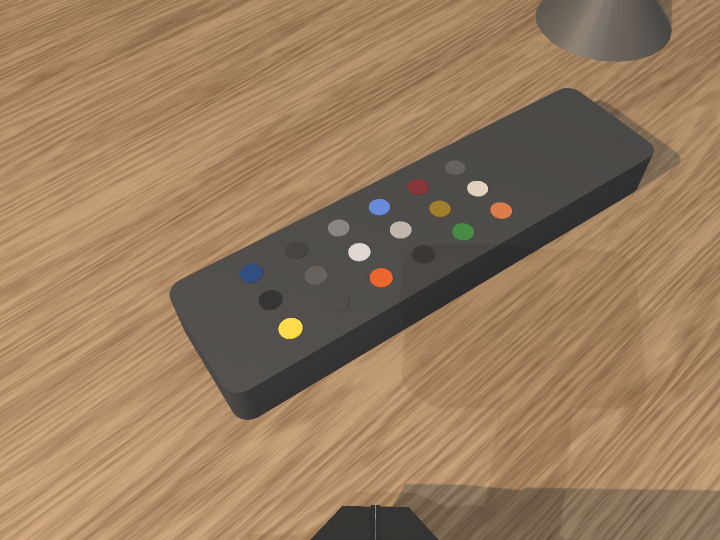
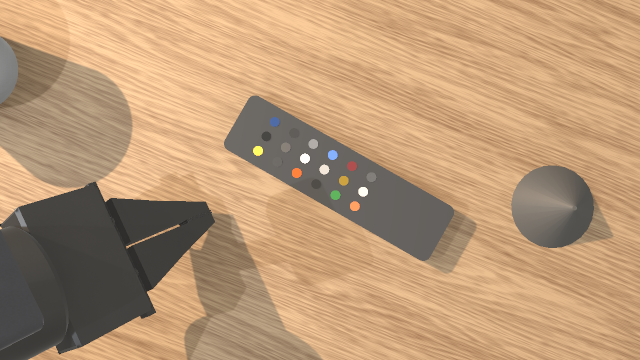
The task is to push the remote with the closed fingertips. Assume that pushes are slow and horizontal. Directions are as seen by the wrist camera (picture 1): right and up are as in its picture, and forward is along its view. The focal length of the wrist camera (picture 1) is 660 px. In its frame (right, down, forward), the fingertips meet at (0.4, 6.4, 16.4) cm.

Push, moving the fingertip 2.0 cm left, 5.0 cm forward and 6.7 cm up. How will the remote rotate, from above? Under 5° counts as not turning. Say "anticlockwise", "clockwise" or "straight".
clockwise
